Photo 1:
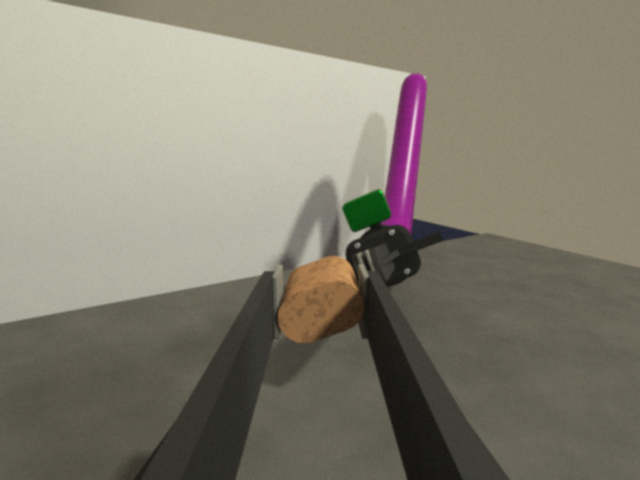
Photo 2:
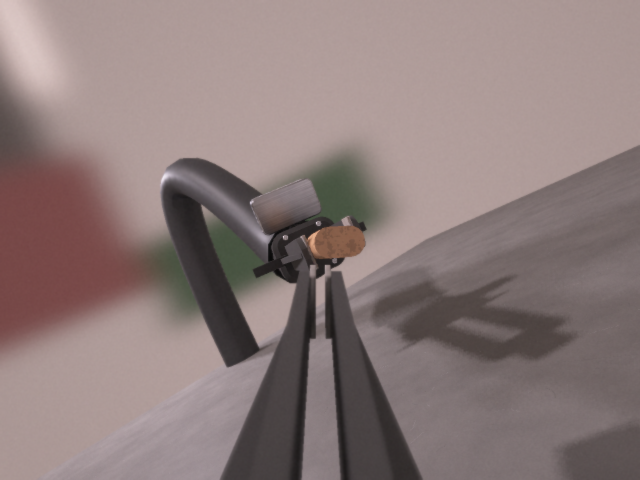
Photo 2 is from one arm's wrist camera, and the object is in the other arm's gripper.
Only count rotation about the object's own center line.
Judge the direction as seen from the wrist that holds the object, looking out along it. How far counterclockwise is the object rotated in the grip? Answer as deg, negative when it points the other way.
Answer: 19.6
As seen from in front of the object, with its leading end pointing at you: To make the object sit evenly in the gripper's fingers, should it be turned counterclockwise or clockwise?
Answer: Counterclockwise
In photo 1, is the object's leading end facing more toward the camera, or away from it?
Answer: Away
